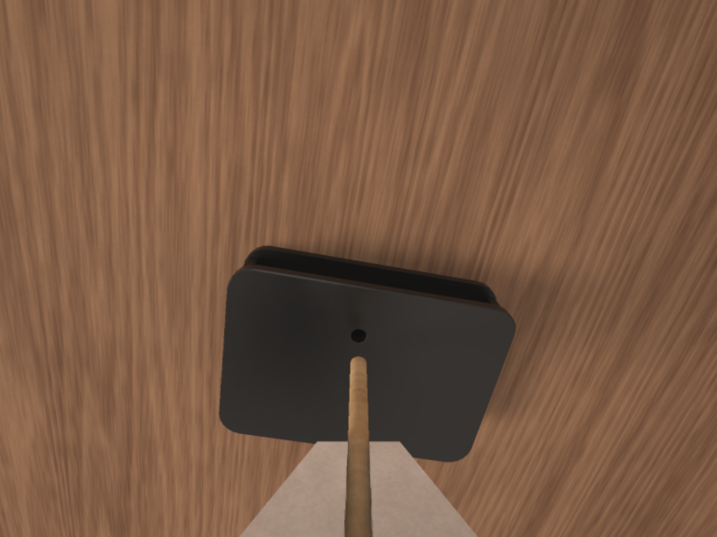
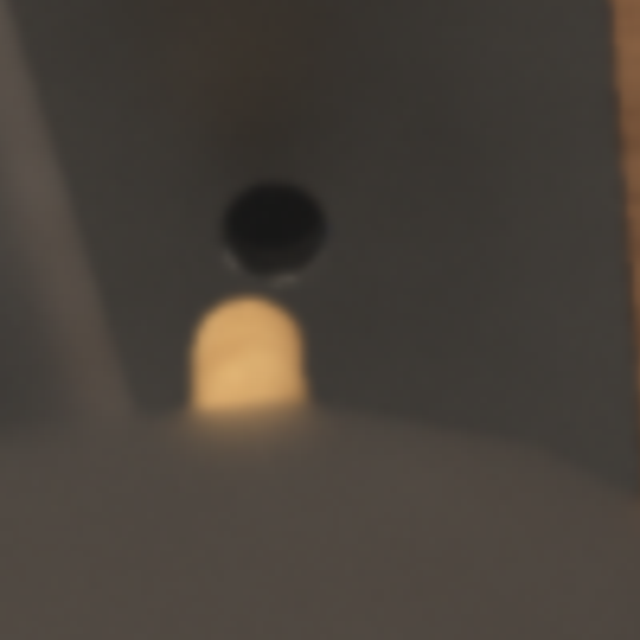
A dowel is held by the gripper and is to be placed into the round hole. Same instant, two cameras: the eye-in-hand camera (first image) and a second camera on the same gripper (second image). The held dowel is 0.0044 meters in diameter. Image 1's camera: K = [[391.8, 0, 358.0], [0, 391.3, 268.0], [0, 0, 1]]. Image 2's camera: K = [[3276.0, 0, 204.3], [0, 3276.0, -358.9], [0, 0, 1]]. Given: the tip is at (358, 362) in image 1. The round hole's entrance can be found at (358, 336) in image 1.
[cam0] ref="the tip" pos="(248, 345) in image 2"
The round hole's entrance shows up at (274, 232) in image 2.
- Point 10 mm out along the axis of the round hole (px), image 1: (358, 355)
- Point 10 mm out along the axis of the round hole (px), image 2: (279, 324)
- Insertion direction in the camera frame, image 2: [0.00, -0.21, 0.98]
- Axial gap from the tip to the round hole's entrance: 11.5 mm
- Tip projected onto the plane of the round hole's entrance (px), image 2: (245, 239)
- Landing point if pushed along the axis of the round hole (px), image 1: (358, 340)
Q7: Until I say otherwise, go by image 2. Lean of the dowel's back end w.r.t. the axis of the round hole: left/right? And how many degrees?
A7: 0°
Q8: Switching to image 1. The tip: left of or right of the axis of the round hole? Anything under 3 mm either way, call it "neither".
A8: neither
